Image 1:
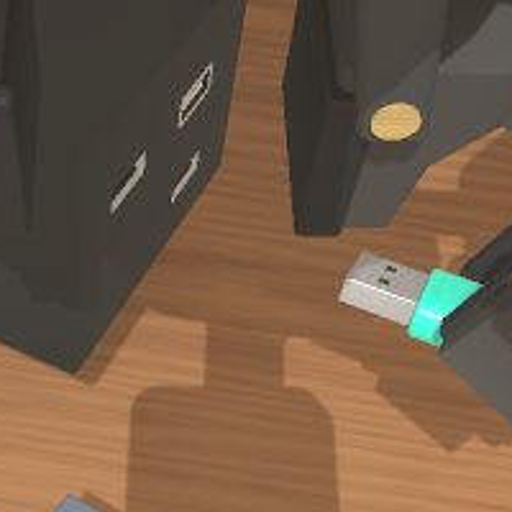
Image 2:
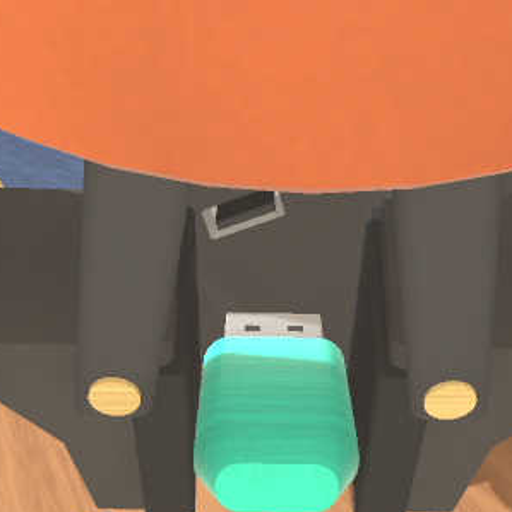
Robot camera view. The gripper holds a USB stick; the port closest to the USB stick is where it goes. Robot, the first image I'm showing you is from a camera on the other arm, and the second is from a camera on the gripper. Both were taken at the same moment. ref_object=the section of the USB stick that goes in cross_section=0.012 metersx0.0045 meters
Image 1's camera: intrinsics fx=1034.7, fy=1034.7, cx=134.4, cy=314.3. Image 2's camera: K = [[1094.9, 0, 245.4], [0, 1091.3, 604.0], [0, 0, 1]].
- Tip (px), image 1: (350, 274)
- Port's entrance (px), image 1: (128, 182)
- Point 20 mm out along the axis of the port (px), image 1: (235, 223)
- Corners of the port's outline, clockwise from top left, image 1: (145, 150), (143, 171), (111, 214), (112, 193)
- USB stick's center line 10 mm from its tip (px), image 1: (408, 296)
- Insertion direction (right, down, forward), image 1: [-0.89, -0.38, 0.25]
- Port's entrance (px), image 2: (243, 212)
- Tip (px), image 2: (272, 329)
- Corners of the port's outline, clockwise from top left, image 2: (201, 211), (276, 184), (285, 214), (211, 240)
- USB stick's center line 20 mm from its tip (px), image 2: (274, 392)
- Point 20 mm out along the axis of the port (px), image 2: (242, 254)
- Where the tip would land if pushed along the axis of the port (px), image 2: (269, 233)
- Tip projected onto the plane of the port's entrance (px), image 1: (134, 191)
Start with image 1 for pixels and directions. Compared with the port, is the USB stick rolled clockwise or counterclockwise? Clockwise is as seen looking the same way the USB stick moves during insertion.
Clockwise
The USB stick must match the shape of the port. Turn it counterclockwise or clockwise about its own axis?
Counterclockwise
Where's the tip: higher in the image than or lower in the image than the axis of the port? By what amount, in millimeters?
1 mm lower
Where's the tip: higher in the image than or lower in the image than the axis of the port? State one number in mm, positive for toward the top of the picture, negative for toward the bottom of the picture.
-1
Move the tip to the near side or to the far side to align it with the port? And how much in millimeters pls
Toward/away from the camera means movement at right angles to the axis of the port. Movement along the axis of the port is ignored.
5 mm to the near side
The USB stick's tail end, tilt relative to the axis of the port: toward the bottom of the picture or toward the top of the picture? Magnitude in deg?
1 degree up
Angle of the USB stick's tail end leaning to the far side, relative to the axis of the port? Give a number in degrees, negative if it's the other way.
-1
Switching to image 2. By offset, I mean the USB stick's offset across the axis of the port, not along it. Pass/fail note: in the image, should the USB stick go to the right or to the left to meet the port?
To the left
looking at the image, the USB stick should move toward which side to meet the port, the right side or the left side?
the left side
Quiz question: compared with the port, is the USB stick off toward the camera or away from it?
Away from it
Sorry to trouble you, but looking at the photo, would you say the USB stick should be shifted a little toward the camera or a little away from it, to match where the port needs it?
toward
